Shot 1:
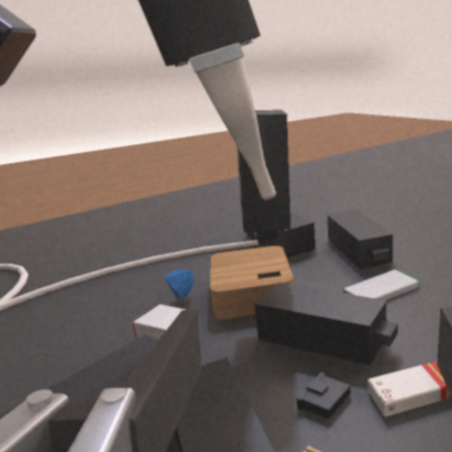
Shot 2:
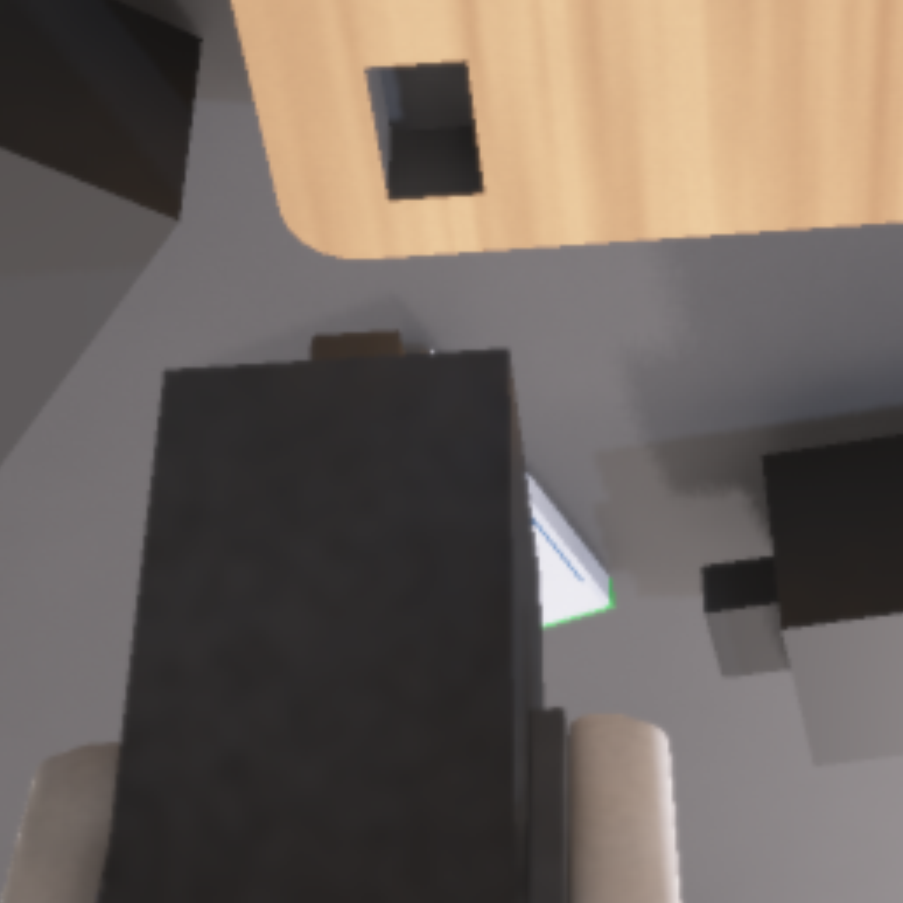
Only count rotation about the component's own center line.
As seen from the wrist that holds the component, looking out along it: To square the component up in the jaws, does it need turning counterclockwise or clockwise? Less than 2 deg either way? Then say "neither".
neither
